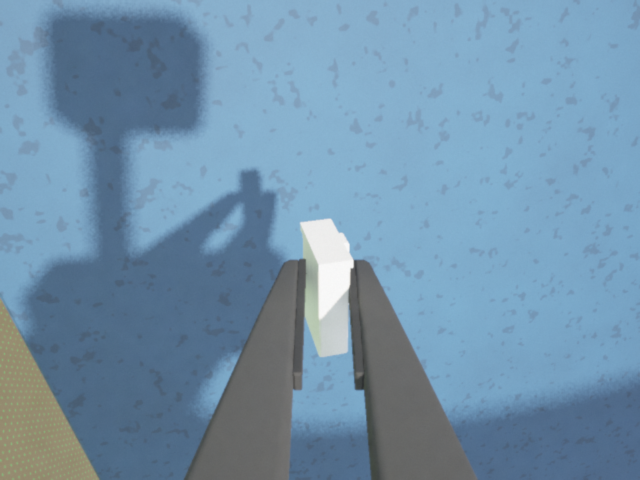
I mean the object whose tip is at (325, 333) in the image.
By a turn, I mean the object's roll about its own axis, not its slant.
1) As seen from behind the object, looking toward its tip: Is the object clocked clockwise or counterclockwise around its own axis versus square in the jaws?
counterclockwise
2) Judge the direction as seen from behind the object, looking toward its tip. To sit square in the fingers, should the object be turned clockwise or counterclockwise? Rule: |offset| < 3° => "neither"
clockwise
